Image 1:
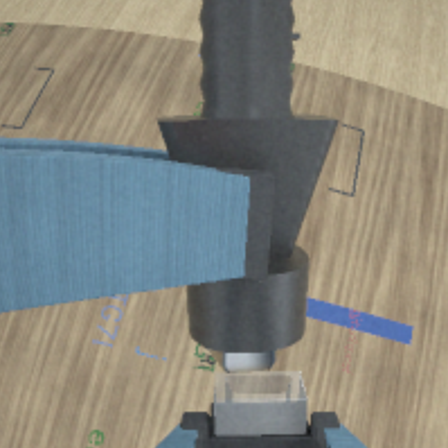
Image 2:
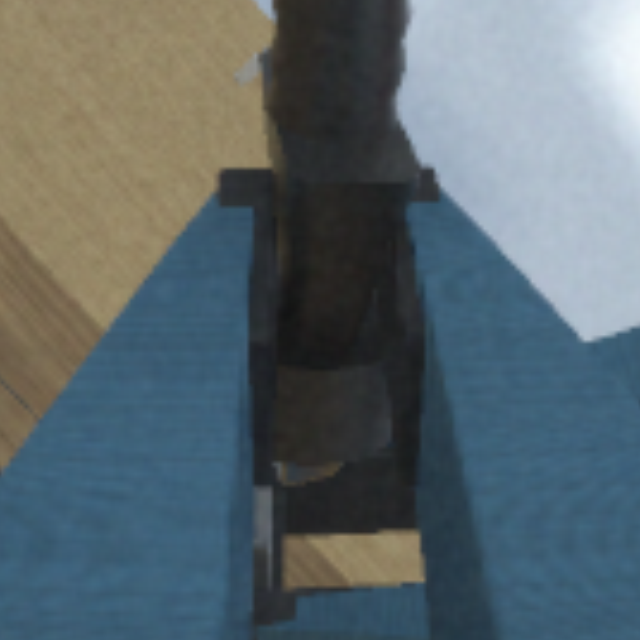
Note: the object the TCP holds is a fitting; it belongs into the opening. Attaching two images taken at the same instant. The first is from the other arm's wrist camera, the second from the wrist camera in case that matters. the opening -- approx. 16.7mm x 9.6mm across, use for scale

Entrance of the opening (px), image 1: (259, 384)
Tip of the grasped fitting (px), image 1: (246, 363)
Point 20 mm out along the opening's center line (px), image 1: (260, 306)
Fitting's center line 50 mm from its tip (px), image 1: (246, 121)
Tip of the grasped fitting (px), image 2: (303, 450)
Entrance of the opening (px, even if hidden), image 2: (218, 491)
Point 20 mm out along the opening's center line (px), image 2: (209, 386)
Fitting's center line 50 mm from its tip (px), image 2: (332, 116)
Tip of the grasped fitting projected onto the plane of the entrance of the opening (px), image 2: (304, 509)
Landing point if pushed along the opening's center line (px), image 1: (246, 409)

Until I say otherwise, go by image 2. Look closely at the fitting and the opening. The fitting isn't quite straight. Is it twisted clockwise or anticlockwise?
anticlockwise

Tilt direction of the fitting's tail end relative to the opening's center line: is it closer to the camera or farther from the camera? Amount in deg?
Closer, 0.4°

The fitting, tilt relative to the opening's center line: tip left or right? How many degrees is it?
Left, 4.3°

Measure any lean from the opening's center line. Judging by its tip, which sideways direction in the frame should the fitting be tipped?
Right

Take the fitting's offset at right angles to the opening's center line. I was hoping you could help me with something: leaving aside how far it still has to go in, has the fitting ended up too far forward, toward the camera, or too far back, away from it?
forward

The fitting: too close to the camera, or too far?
Too close

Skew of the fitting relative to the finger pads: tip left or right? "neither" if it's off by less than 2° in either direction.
Left

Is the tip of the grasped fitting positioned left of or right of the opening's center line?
Right

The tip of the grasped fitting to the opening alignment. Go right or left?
Left

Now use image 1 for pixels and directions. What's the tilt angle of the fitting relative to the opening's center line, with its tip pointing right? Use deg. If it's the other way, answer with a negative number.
0.0
